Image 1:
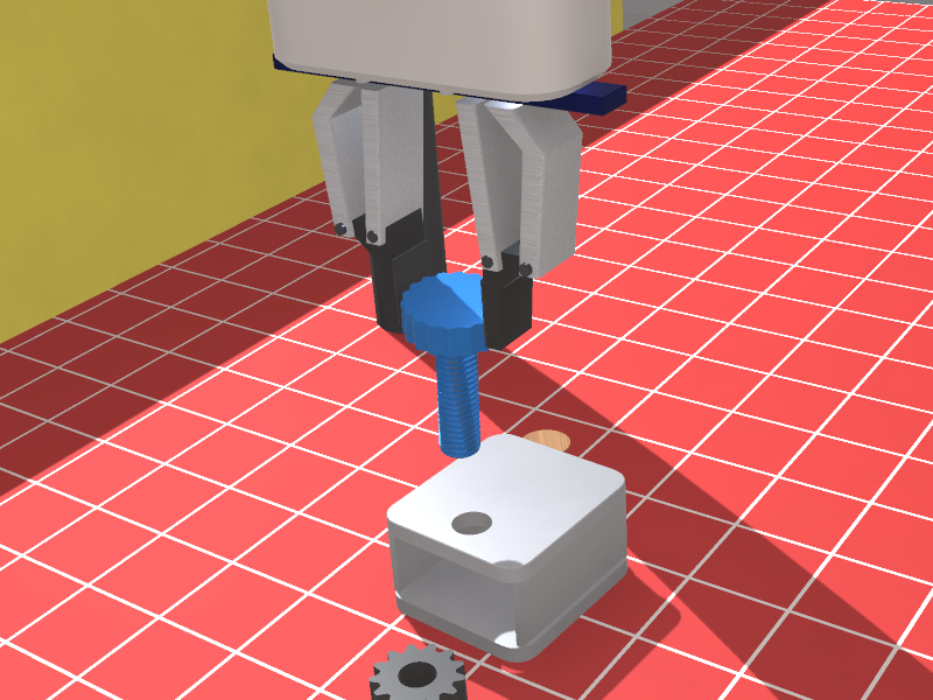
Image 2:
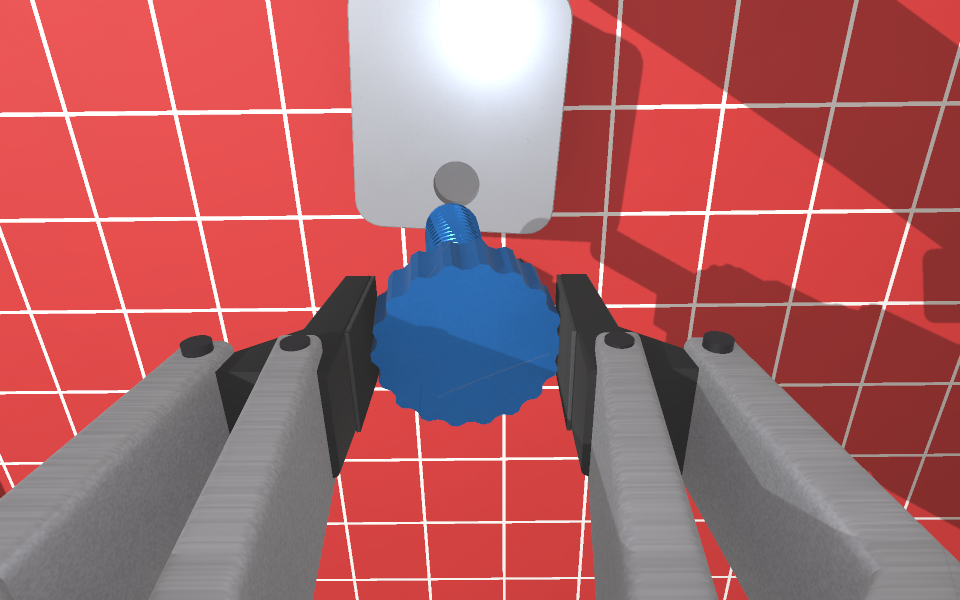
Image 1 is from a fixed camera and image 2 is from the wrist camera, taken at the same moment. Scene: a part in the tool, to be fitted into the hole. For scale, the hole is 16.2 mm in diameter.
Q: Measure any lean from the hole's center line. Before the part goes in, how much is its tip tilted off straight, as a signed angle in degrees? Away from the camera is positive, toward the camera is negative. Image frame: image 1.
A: +7.1°

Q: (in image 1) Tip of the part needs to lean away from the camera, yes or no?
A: No

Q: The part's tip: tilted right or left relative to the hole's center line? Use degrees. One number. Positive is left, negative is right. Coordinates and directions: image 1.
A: 2.2

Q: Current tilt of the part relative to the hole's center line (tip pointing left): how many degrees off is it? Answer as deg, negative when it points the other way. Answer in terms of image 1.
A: 2.2

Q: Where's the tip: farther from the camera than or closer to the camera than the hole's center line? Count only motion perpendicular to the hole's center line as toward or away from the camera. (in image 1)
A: closer

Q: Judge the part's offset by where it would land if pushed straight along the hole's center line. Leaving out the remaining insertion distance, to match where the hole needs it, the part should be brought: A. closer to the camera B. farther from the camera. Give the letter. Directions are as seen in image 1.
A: B

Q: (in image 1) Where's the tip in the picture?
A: (460, 446)

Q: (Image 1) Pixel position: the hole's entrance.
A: (471, 523)

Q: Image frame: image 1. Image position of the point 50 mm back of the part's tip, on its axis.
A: (456, 337)

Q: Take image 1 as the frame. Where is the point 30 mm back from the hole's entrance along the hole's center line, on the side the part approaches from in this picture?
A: (466, 458)

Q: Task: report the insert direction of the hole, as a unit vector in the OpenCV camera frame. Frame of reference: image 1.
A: [0.07, 0.89, 0.46]

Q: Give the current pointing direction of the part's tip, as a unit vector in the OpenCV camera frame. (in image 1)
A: [0.03, 0.83, 0.56]

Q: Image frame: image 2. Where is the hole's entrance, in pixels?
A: (456, 184)

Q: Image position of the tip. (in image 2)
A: (451, 227)

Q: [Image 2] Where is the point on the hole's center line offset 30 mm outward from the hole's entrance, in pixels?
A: (451, 207)

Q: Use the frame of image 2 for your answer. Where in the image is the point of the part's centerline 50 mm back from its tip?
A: (463, 310)

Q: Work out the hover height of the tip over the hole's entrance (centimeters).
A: 3.75 cm

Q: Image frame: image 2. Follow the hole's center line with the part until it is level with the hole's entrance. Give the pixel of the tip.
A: (457, 195)

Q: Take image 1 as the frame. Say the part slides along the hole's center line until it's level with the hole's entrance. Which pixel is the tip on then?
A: (467, 528)

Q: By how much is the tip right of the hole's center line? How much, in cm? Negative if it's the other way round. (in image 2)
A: 0.04
